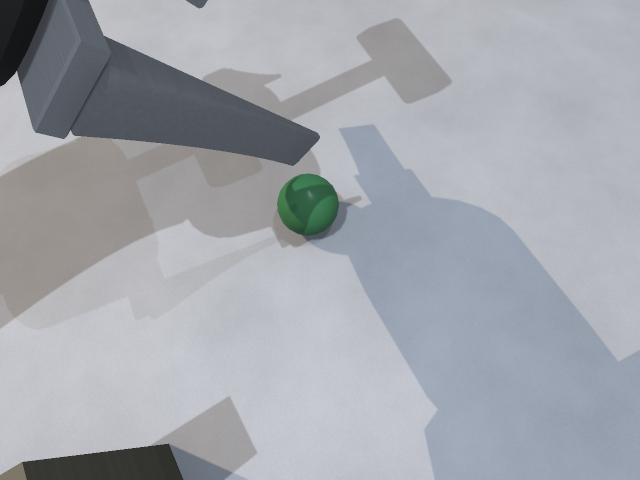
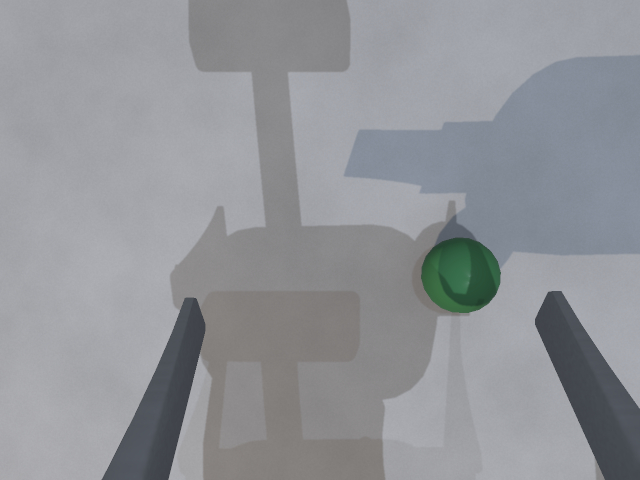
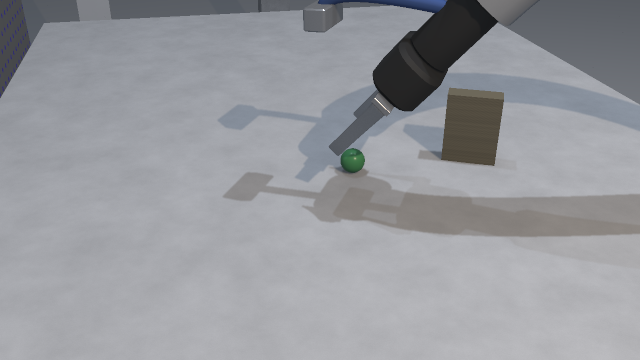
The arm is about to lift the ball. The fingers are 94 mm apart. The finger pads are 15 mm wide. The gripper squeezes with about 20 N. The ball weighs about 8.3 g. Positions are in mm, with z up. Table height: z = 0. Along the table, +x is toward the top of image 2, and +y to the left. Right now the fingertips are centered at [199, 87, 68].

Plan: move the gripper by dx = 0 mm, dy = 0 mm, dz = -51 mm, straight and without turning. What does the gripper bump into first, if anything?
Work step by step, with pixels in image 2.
Path of the gripper's tip: [369, 308] to [358, 283]
Height above the table: 68 mm to 17 mm
After 39 mm, a finger hits the ball at [487, 296].
Answer: The ball

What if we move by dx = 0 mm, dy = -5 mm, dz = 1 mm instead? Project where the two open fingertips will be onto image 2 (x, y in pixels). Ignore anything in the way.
[217, 312] and [559, 306]

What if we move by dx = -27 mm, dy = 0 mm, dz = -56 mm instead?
[242, 349] and [473, 345]
